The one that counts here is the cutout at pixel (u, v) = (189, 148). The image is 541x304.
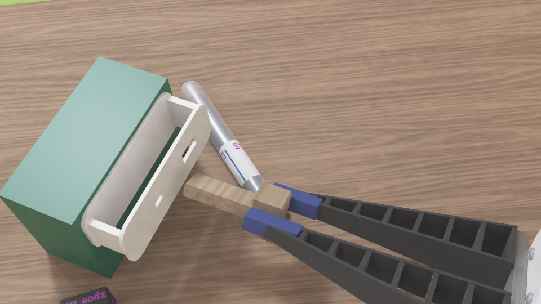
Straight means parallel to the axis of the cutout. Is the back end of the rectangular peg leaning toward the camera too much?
No
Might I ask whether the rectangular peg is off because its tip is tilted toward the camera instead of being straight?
Yes
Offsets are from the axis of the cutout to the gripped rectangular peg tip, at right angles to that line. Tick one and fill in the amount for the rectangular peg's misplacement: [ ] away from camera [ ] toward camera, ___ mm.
Toward camera, 4.1 mm
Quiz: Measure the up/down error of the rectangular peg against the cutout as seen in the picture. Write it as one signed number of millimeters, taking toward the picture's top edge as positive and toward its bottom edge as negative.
-14.6 mm
